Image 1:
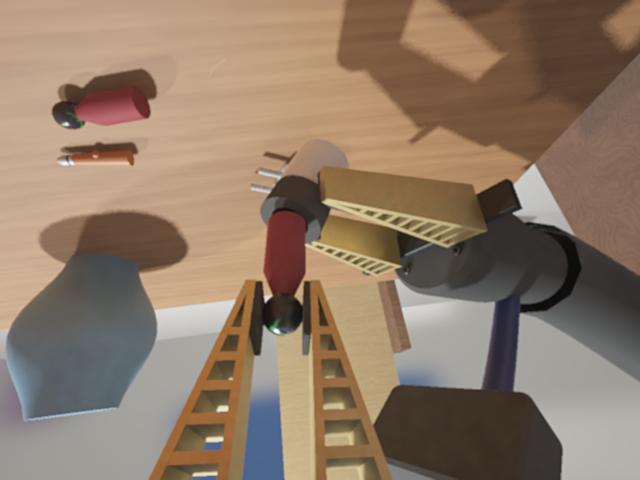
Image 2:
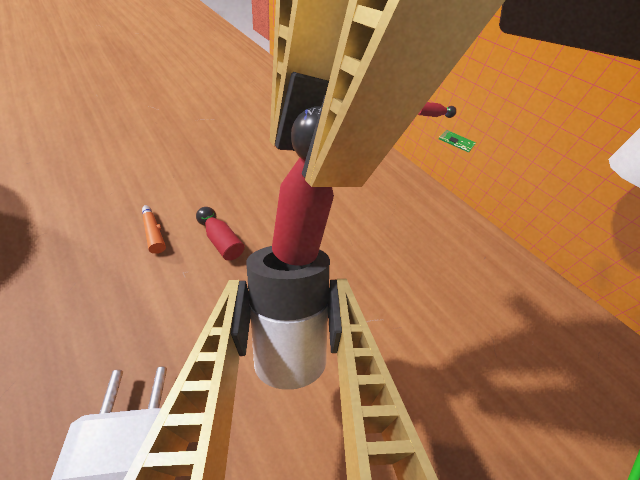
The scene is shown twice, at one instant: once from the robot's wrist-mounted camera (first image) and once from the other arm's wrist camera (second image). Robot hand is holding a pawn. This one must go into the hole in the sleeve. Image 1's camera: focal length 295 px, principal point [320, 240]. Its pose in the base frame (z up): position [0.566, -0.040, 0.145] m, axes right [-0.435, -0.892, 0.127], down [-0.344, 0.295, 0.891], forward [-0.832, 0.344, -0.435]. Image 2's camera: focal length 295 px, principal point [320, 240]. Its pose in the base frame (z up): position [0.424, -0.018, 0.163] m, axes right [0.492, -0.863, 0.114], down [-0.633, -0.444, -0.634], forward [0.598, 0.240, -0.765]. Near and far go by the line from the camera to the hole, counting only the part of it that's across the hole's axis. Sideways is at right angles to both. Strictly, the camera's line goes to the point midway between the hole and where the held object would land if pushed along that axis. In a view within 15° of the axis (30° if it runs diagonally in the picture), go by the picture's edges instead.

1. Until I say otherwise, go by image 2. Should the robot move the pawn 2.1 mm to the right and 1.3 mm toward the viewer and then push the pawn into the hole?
Not yet. That move goes the wrong way. Swing the pawn's tail end 9 degrees to the left and 20 degrees away from the viewer, pivoting on its leading end. Move the pawn 2.1 mm to the left and 1.3 mm toward the viewer. Then guide it straight in.

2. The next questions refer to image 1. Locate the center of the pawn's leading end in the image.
[286, 223]

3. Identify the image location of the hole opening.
[289, 222]

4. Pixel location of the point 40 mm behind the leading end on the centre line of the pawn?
[282, 319]

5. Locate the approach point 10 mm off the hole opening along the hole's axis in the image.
[279, 240]

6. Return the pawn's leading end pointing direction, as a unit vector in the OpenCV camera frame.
[-0.03, -0.81, 0.59]

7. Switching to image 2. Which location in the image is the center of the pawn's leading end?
[295, 249]

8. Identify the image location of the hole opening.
[288, 259]

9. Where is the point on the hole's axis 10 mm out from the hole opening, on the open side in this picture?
[288, 230]

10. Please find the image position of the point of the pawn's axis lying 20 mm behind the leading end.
[305, 198]

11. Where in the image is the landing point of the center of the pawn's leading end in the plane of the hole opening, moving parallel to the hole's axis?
[295, 257]

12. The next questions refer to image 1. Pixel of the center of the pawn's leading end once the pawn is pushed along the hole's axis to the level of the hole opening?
[289, 218]

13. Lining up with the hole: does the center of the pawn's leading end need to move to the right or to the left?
right

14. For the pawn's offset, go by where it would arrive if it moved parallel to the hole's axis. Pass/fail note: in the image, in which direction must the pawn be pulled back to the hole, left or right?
Right
